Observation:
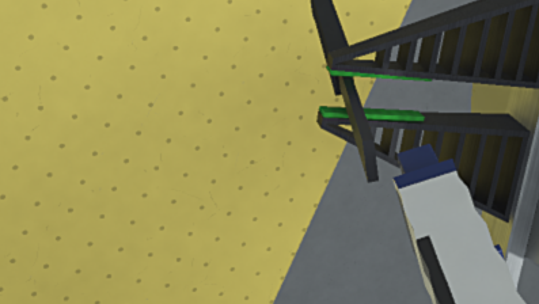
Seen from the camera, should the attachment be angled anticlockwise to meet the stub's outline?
No
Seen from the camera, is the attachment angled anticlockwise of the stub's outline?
Yes
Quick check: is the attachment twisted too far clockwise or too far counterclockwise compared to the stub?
counterclockwise
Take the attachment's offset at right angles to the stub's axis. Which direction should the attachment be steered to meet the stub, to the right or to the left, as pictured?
It should be steered to the left.
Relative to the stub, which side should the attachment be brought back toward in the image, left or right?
Left
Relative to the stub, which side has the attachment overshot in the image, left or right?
Right
